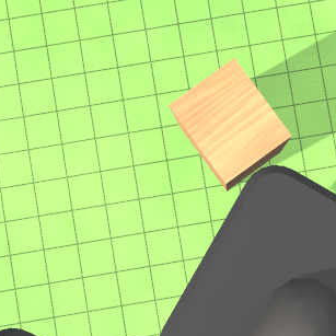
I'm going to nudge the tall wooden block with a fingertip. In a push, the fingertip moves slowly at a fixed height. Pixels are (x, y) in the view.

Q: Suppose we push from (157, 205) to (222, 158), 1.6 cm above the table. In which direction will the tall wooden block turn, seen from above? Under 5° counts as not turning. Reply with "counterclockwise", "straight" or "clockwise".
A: counterclockwise
